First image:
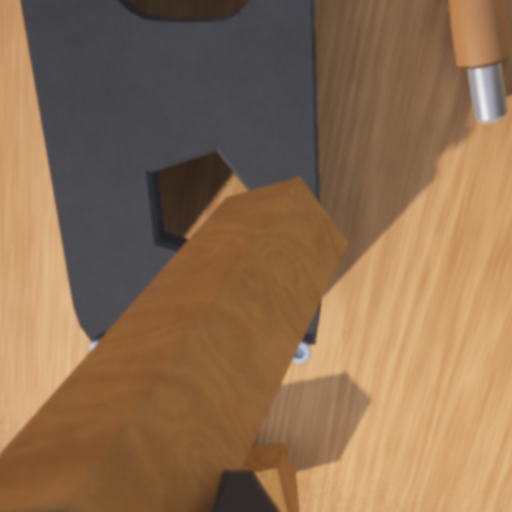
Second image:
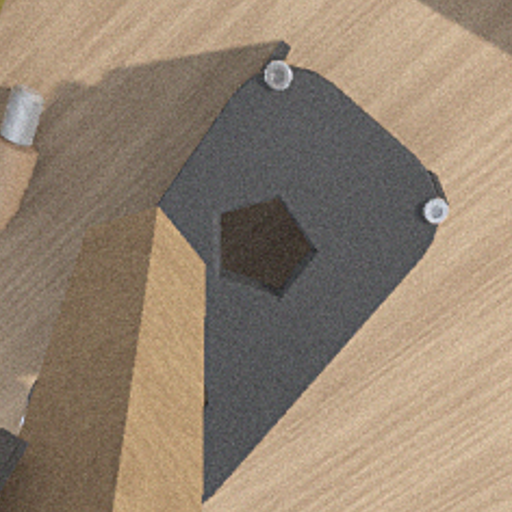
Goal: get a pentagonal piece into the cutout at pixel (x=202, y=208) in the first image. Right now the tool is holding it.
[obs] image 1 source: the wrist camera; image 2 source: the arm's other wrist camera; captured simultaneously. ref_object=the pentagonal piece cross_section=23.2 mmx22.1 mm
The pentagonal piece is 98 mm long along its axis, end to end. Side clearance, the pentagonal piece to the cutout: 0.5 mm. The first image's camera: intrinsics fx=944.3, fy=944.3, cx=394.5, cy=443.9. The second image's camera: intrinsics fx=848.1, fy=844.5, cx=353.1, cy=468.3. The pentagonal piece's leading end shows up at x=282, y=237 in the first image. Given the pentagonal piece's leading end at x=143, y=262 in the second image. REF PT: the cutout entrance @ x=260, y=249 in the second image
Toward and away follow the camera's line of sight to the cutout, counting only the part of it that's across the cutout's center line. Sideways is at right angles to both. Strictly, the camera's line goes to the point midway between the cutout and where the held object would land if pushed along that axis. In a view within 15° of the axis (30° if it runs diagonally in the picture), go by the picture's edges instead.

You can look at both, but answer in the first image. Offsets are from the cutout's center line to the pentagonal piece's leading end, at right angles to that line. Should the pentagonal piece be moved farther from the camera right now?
Yes
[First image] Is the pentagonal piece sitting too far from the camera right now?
No
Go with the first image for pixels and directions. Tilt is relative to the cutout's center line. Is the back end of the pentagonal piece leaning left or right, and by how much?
Left, 7°
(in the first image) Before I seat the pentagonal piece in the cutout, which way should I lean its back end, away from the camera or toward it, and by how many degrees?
Toward the camera, by 5 degrees.
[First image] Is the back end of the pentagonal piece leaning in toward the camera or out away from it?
away
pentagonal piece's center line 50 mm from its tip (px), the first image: x=200, y=364
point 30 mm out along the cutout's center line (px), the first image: x=177, y=255
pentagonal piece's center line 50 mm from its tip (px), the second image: x=122, y=388
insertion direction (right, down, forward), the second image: [-0.01, -0.53, 0.85]
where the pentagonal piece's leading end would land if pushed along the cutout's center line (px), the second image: x=174, y=213
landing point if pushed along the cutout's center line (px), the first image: x=297, y=182
